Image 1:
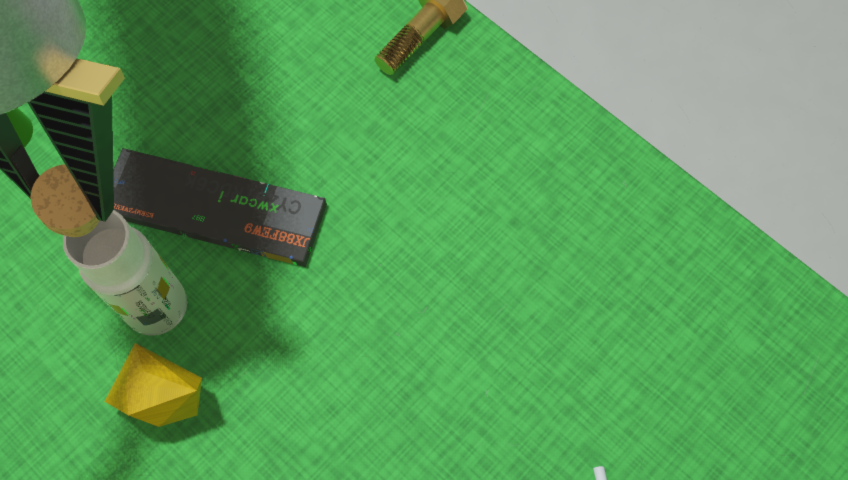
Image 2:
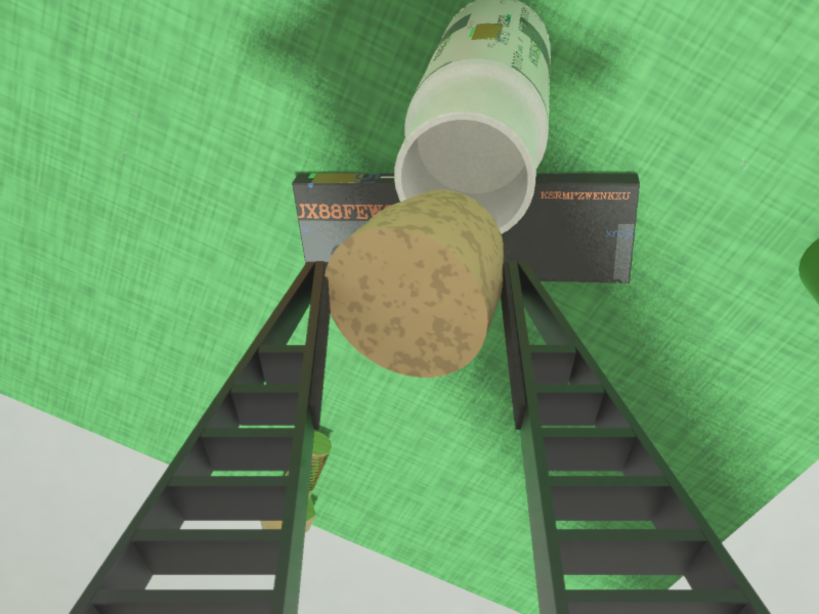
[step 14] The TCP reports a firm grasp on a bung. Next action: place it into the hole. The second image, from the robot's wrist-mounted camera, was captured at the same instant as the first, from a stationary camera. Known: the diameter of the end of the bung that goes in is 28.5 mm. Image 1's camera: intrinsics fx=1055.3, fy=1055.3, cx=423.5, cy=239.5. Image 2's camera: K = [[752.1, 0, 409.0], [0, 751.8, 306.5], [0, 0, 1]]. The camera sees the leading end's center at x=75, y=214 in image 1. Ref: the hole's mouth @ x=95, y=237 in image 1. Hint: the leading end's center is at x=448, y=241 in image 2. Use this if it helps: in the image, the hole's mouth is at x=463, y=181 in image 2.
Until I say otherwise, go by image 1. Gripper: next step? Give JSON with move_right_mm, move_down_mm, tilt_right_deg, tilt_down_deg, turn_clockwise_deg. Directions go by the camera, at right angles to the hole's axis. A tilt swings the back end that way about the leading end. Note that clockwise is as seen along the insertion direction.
{"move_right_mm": 0.0, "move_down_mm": 0.0, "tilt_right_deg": -11, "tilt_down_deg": -4, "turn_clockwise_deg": 0}
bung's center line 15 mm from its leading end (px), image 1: x=70, y=203
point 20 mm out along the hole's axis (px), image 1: x=81, y=221
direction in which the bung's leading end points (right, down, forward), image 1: [-0.16, 0.30, 0.94]
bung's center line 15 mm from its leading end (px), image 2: x=422, y=279
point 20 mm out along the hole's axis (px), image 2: x=453, y=221
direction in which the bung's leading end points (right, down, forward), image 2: [0.36, -0.52, 0.77]
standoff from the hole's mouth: 29 mm
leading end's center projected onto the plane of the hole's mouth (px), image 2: x=463, y=181
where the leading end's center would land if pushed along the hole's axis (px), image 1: x=95, y=237
